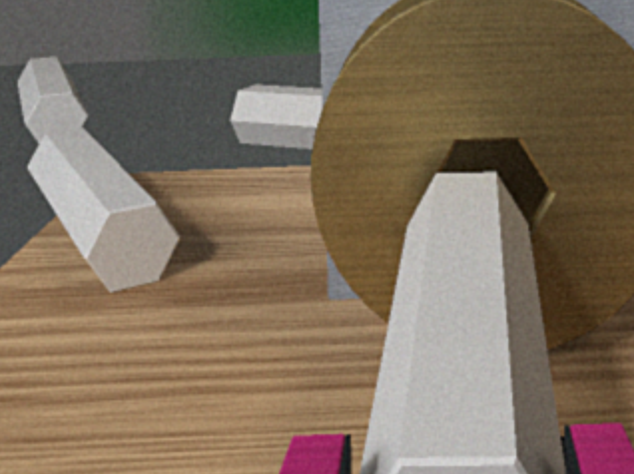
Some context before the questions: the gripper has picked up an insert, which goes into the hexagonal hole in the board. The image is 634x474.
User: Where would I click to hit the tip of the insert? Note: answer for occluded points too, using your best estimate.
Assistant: (467, 223)

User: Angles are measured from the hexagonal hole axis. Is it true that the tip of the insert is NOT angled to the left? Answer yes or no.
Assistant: yes

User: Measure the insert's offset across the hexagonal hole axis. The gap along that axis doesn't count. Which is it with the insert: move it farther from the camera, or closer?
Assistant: Move it closer to the camera, 3.0 mm.

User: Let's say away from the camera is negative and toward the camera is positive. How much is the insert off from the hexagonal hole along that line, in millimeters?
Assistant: -3.0 mm

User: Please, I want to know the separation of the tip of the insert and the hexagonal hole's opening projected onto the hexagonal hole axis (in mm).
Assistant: 9.9 mm

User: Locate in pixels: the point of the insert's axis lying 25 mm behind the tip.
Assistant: (466, 263)

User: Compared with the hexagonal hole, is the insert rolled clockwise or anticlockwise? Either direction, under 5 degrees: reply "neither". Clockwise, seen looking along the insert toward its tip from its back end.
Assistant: neither

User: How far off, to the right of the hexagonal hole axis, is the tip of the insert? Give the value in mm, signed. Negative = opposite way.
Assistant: -6.5
